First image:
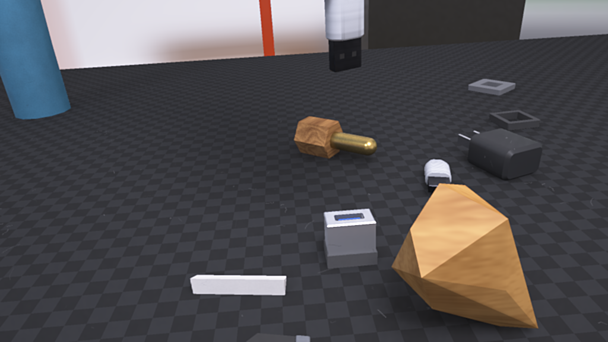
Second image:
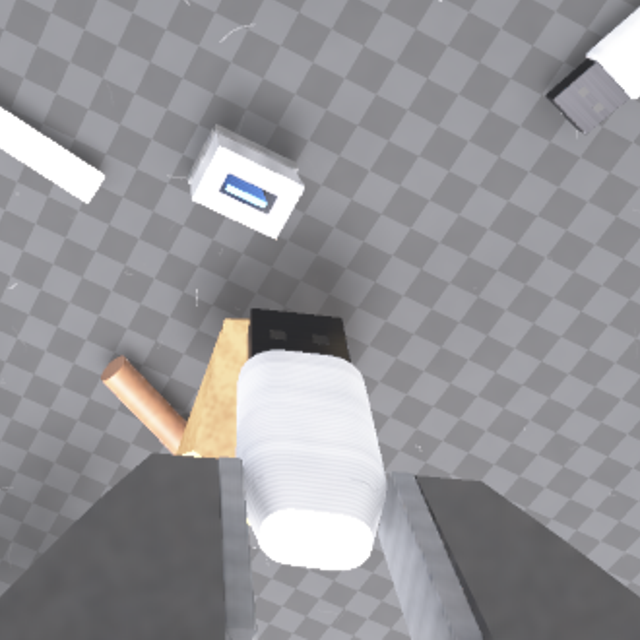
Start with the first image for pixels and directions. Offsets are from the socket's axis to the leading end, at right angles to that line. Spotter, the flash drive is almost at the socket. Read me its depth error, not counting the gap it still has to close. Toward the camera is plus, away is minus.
-1.0 mm
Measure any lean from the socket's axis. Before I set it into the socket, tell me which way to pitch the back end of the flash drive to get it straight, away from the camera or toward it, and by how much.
Away from the camera by 9°
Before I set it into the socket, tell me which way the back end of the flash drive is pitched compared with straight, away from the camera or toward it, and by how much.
Toward the camera by 9°
